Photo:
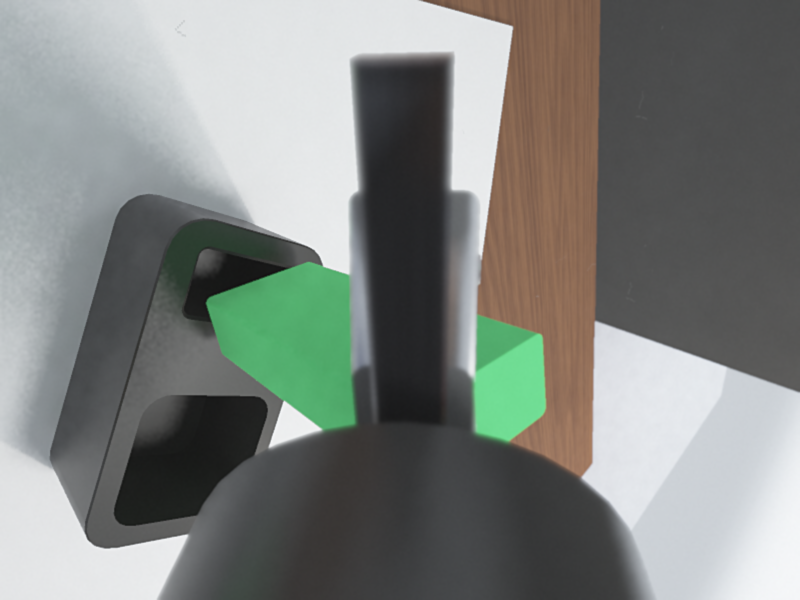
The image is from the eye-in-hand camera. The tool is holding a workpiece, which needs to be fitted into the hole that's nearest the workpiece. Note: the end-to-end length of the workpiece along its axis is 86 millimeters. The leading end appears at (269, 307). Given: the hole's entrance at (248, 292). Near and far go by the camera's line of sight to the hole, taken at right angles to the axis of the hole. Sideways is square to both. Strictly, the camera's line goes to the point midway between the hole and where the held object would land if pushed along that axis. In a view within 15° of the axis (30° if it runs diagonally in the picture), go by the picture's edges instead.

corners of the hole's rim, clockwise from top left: (203, 248), (304, 272), (286, 328), (183, 315)
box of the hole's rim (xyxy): [183, 248, 304, 328]
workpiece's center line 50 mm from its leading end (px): (367, 356)
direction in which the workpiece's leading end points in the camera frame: [-0.63, -0.21, 0.75]
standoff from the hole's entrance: 8.1 mm
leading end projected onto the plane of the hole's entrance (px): (255, 299)
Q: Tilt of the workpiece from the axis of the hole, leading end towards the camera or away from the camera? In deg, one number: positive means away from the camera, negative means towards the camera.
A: 7.2
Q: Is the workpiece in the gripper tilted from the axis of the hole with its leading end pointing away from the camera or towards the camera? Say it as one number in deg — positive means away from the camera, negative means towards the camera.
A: 7.2
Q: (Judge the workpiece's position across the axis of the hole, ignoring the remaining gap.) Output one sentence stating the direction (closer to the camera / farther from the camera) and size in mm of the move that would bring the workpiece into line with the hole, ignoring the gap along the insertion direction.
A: Move it 3.5 mm closer to the camera.
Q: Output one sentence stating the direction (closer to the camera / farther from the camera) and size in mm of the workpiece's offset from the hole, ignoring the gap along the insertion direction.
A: The workpiece is 3.5 mm farther from the camera.
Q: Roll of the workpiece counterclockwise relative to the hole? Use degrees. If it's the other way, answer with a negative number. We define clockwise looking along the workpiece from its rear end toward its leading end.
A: 31.2
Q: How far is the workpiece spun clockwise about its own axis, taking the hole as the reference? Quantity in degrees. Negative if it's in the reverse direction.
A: -31.2
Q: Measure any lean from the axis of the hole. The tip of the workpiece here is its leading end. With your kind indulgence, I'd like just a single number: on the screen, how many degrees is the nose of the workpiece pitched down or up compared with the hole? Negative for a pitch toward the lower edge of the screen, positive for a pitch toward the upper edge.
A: -2.2°
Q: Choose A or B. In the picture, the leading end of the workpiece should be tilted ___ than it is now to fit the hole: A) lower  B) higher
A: B
